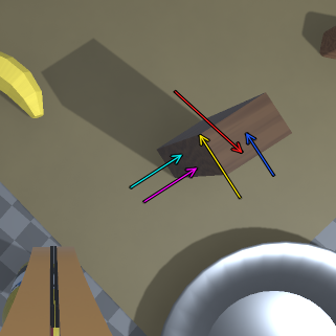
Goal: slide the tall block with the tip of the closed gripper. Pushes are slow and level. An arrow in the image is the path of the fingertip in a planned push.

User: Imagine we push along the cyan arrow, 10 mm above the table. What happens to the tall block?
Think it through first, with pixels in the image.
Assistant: The push goes from [130, 187] to [180, 155].
In the image, it goes mostly right.
The center of mass is at [212, 142]. Projected to the push's height, it's at [192, 148].
The push's line passes through the center of mass.
Pushing right, through the center of mass, slides it with almost no turn.
Answer: It slides along with almost no turn.
